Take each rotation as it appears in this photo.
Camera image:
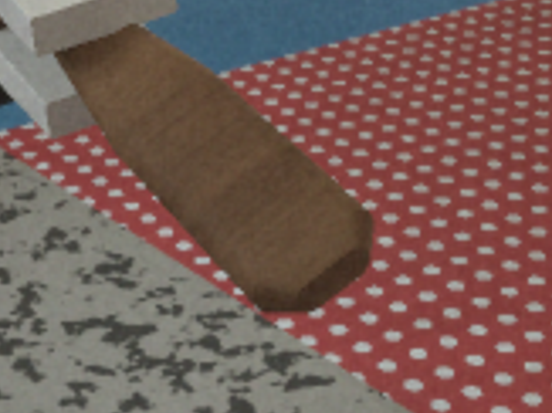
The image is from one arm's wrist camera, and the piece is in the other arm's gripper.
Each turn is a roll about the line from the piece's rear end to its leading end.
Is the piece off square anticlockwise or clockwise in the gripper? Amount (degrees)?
anticlockwise, 21.9°

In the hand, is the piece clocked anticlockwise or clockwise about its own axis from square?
anticlockwise
